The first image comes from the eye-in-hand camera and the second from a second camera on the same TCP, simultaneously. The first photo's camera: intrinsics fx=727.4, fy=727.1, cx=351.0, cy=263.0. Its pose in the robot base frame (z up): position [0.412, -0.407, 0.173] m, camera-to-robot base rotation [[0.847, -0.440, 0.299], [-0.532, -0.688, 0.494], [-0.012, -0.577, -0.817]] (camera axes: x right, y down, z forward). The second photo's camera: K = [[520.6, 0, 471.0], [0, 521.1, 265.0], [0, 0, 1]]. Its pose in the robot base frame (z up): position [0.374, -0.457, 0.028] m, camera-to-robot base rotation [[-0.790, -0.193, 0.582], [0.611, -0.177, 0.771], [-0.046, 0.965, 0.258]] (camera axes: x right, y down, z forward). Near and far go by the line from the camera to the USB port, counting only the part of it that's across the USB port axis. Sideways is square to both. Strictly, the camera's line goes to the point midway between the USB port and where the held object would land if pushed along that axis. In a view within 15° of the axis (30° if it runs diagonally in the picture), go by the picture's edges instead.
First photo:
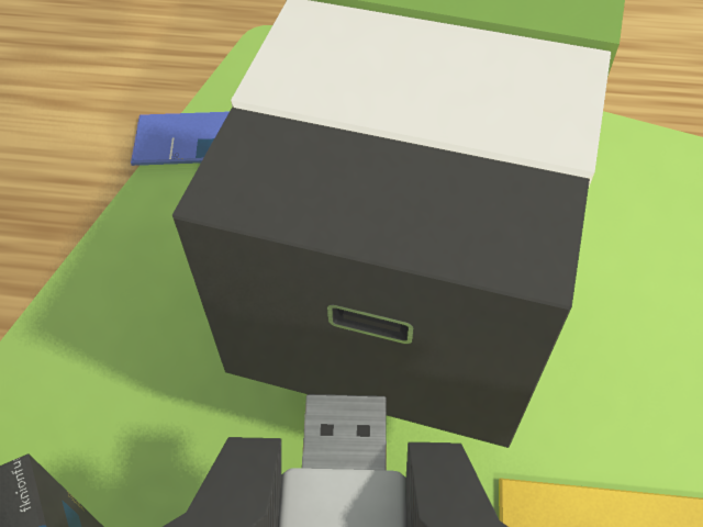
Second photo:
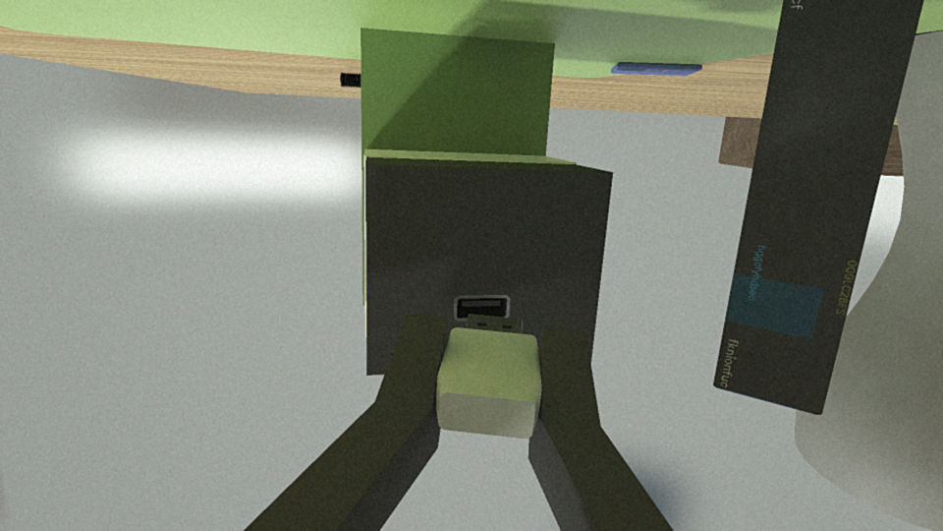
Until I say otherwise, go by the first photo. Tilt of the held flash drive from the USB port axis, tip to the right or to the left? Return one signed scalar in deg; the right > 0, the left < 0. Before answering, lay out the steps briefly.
Tip at (345, 401)
10 mm back along its center line: (344, 464)
If it were straight, that would be at (326, 462)
The difference has a component of 17.8 px to the right
At about 6.93 px/mm, that's 17.8 / 6.93 = 2.6 mm
Its back end leans asin(2.6 / 10) = 15° that way, so its tip points to the left
So: -15
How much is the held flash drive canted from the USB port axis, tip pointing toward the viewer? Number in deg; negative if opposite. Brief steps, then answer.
If it were straight, the held flash drive would be seen about 67° from end-on
It's seen about 65° from end-on
Its back end leans 67 - 65 = 2° toward the viewer, so its tip points away from the viewer
So: -2
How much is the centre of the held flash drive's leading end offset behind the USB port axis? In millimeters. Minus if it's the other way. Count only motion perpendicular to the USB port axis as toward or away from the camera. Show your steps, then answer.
The first photo: tip at (345, 401), USB port at (369, 324)
The second photo: tip at (494, 325), USB port at (482, 308)
Let g be the gap along the axis, d the offset away from the first photo's camera, and s the offset to the right in the first photo
s ≈ 0.1 mm
In the first photo it looks 12.2 mm out along the axis: 0.87 g + 0.49 d = 12.2
In the second photo it looks 4.8 mm out along the axis: 0.39 g - 0.7 d - 0.6 s = 4.8
Solving: g = 13.7 mm, d = 0.7 mm
So: +0.7
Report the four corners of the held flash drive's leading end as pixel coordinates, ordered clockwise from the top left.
(306, 393), (386, 395), (384, 408), (307, 406)
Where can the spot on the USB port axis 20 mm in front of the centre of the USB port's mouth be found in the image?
(333, 437)
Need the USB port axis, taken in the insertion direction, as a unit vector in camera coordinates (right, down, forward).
[0.28, -0.79, 0.55]
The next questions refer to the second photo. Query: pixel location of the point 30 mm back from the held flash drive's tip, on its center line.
(488, 392)
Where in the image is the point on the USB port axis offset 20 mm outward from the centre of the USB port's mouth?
(501, 339)
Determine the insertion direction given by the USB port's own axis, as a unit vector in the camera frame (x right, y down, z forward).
[-0.19, -0.26, 0.95]
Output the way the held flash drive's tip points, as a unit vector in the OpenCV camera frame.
[0.08, -0.27, 0.96]
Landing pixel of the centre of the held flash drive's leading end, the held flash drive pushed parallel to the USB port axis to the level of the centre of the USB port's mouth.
(482, 305)
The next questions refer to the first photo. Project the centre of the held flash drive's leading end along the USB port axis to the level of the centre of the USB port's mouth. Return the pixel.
(369, 326)
